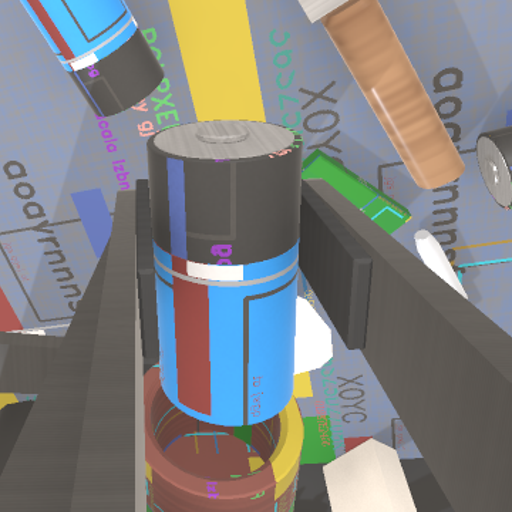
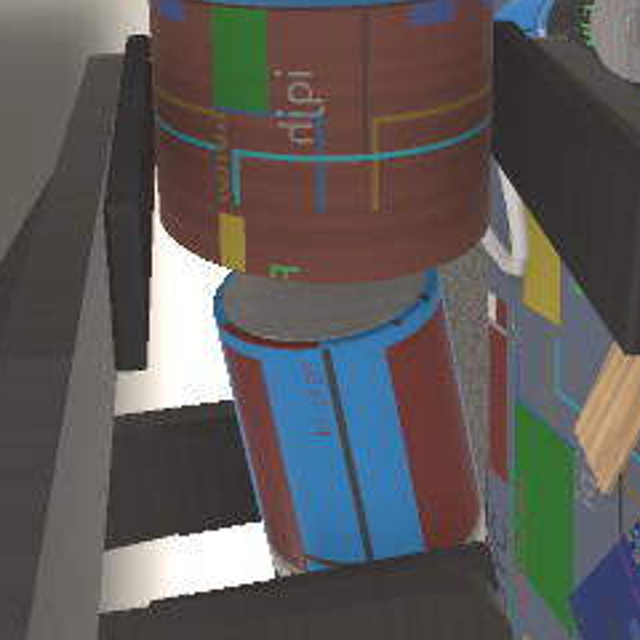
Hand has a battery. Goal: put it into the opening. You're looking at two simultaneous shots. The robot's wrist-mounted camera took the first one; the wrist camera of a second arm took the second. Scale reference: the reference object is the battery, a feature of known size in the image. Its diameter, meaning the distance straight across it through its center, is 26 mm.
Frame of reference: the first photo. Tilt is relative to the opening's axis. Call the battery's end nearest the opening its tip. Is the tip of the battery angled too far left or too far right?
Too far right

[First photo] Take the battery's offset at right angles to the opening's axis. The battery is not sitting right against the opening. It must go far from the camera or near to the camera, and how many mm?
Near to the camera, by 0.7 mm.

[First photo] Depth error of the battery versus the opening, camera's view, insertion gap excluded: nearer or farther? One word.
farther

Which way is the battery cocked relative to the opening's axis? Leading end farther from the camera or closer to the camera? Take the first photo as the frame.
Closer

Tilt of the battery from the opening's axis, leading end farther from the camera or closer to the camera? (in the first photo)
Closer
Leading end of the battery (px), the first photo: x=225, y=377
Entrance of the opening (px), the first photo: x=214, y=411
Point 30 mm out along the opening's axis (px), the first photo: x=215, y=303
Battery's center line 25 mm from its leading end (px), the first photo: x=223, y=266
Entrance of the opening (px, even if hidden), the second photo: x=320, y=209
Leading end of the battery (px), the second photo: x=322, y=282
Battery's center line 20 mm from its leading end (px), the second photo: x=354, y=436
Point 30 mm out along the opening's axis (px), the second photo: x=324, y=453
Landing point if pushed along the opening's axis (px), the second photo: x=320, y=201
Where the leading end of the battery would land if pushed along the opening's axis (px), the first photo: x=224, y=409
